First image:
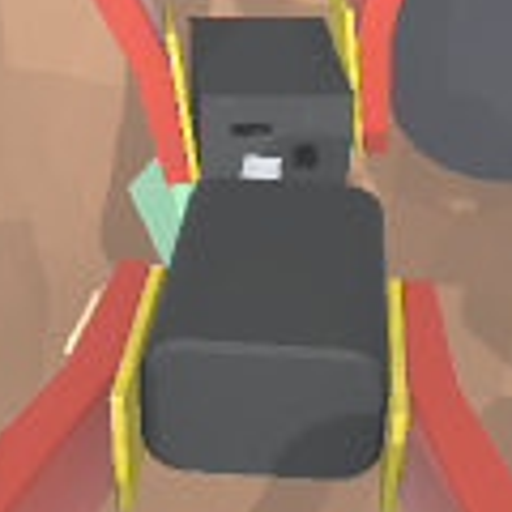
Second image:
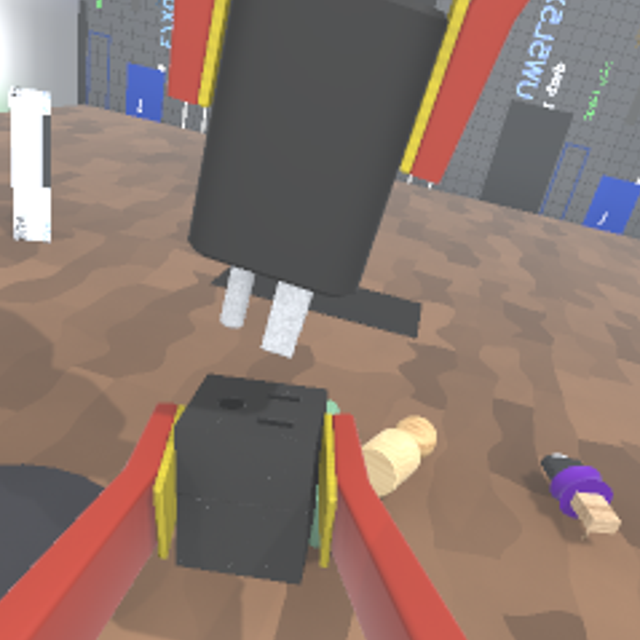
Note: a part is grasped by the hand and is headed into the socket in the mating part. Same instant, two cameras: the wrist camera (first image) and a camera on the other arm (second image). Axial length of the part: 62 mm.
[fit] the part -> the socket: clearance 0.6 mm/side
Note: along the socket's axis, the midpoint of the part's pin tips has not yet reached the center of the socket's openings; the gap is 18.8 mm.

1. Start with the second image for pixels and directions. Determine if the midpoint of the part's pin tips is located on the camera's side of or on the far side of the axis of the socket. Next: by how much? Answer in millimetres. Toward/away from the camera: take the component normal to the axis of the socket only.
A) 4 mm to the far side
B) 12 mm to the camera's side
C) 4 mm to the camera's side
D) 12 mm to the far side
C
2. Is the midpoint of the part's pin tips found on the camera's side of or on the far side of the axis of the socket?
Camera's side
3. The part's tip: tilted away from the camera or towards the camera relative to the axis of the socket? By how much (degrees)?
Away, 5 deg
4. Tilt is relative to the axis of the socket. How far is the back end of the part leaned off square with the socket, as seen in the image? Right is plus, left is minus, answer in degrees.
11°
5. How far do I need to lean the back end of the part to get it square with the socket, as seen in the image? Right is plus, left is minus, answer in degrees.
-11°
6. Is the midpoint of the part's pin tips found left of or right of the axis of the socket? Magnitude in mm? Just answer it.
Left, 1 mm
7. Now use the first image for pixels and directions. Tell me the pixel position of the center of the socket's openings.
(276, 158)
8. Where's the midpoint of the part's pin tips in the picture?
(290, 192)
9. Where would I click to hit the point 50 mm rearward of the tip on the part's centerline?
(269, 361)
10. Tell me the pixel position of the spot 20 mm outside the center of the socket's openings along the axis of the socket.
(290, 212)
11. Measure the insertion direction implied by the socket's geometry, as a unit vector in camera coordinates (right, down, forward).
[-0.18, -0.59, 0.79]
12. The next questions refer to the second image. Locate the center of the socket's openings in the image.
(257, 406)
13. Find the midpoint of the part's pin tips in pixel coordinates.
(258, 332)
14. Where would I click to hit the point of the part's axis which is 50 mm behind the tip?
(327, 67)
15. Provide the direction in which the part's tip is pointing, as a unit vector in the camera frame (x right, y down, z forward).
[-0.27, 0.81, 0.52]
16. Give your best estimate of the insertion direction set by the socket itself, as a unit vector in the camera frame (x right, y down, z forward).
[-0.08, 0.88, 0.47]
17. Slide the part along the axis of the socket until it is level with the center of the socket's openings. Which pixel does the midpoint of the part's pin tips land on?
(253, 413)
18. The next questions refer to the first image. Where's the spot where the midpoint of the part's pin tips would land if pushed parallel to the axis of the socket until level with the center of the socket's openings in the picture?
(277, 142)
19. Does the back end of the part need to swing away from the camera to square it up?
Yes
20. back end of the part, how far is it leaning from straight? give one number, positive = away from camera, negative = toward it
-6°
